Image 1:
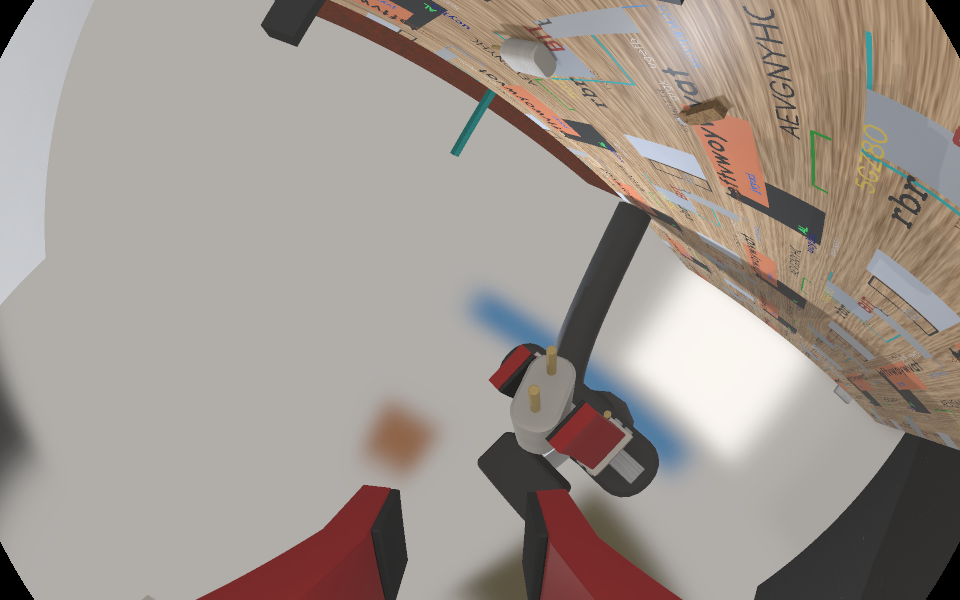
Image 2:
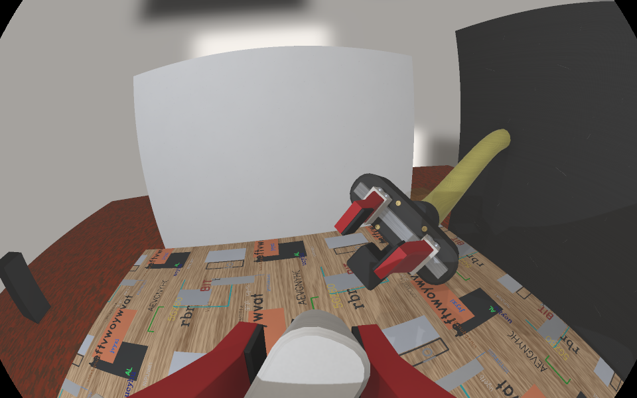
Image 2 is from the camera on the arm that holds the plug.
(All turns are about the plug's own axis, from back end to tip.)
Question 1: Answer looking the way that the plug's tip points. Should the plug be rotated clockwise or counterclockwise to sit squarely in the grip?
counterclockwise
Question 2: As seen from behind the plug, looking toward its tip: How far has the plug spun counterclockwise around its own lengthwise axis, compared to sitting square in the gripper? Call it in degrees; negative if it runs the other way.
-26
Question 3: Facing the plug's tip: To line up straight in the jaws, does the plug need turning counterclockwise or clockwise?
clockwise
